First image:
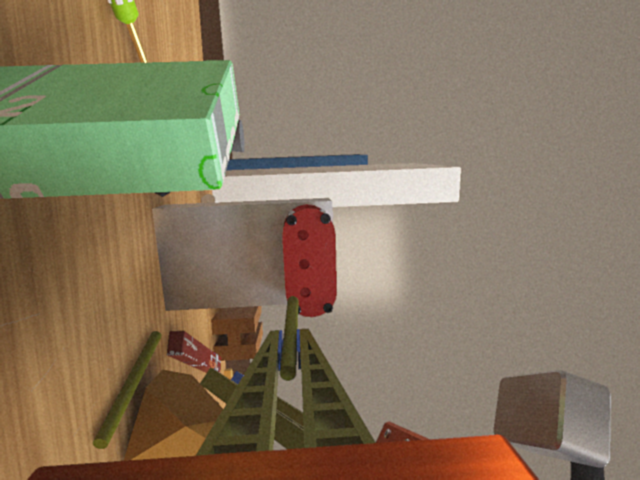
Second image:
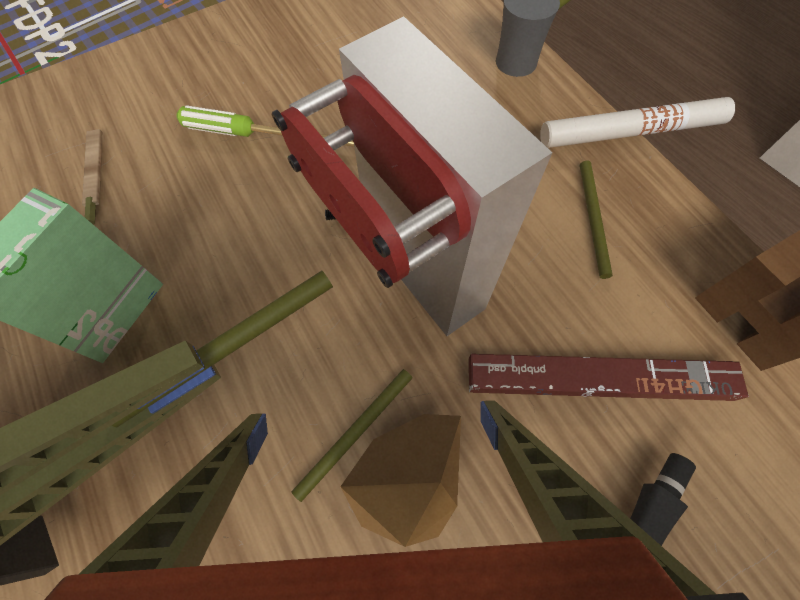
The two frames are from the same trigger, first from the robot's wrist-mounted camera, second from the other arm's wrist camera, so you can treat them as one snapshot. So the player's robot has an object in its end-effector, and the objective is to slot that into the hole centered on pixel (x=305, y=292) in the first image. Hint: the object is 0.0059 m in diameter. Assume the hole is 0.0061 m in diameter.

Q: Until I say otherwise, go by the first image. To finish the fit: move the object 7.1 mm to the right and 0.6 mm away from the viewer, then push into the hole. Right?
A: Yes. It's already straight, so go ahead.
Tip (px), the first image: [292, 301]
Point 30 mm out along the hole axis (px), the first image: [307, 313]
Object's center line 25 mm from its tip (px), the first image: [291, 321]
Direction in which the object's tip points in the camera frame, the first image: [-0.02, -0.21, 0.98]
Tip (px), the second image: [327, 278]
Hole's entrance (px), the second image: [366, 242]
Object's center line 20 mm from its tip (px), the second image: [268, 317]
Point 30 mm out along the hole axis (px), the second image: [274, 300]
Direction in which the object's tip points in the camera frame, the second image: [0.81, -0.55, 0.19]
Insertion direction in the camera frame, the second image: [0.81, -0.54, 0.22]
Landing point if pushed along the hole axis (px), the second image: [367, 253]
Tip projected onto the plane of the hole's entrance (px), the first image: [292, 292]

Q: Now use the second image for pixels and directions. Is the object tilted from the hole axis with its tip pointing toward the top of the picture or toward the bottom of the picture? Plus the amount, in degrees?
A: Up, 0.6°
